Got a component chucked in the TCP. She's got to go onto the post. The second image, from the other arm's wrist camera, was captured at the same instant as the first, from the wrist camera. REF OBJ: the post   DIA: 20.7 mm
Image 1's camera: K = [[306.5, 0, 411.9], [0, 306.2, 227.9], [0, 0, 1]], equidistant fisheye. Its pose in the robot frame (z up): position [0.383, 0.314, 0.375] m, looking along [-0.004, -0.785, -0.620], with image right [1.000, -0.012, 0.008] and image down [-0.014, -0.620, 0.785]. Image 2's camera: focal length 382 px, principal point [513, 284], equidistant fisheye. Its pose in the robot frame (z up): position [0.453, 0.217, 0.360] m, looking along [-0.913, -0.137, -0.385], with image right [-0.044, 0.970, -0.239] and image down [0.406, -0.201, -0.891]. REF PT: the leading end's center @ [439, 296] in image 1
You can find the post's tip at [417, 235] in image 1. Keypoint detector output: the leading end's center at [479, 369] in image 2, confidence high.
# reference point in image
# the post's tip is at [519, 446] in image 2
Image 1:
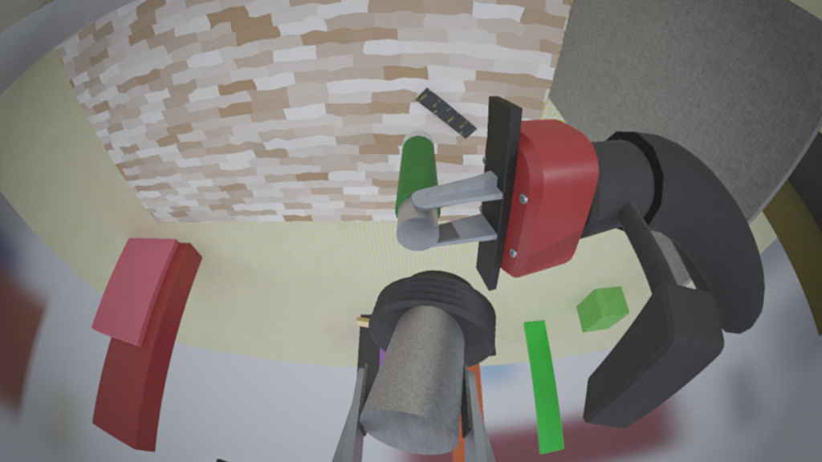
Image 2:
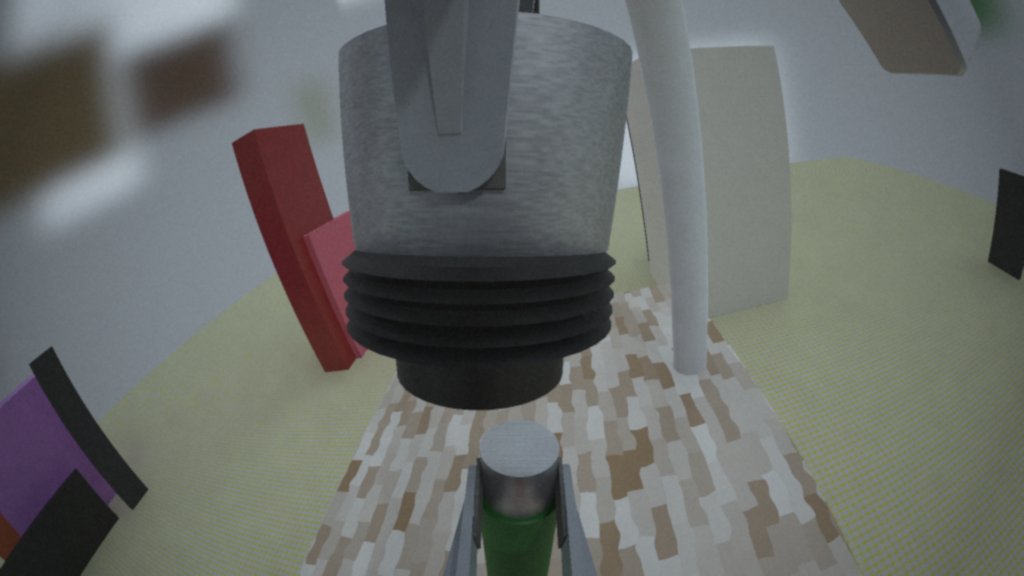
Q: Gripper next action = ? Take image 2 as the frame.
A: Swing the component's rear end 11° toward the camera, pivoting on its leading end. Shift the component 8.4 mm right and 8.6 mm away from the camera. Then push it straight on.
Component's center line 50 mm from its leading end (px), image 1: [415, 408]
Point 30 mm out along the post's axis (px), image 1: [417, 281]
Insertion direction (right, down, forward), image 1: [0.02, -0.61, 0.79]
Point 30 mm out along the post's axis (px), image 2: [520, 350]
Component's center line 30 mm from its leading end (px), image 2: [479, 211]
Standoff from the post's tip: 31.3 mm
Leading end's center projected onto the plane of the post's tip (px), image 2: [486, 472]
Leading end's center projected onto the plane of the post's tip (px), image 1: [436, 247]
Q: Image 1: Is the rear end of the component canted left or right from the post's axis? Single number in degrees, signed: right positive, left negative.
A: -11
